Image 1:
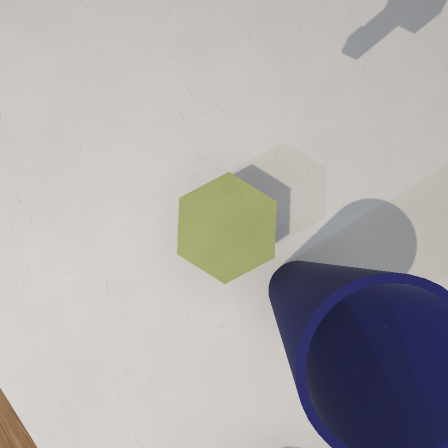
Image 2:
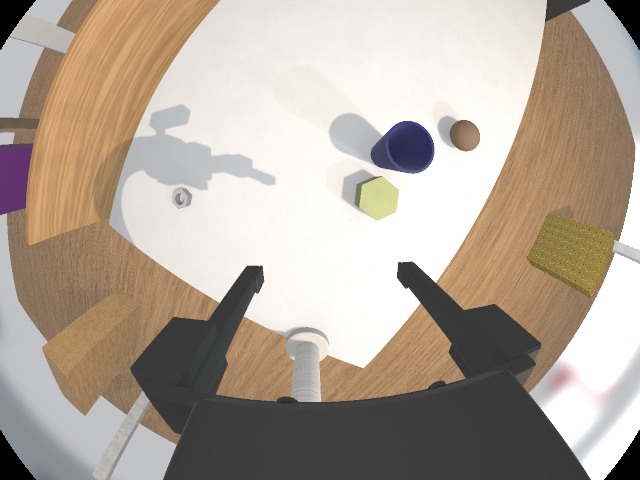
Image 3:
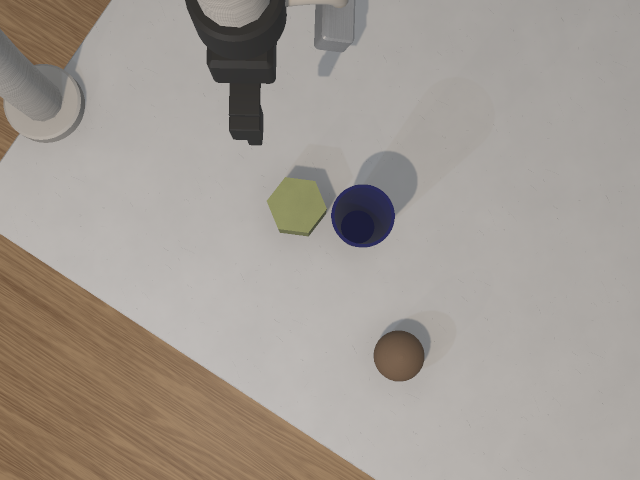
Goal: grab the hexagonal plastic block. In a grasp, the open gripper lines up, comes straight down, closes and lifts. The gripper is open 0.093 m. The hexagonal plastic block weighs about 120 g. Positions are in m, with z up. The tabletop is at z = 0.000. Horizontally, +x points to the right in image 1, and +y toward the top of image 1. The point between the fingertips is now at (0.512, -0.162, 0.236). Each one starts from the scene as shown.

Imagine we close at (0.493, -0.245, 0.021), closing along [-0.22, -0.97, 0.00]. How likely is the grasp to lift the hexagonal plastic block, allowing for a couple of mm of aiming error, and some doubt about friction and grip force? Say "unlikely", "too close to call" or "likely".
too close to call

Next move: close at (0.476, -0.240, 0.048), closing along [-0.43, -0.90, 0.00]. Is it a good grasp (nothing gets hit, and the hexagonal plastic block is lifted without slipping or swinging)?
No

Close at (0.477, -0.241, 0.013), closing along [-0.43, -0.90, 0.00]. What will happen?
It slips out as the fingers close.
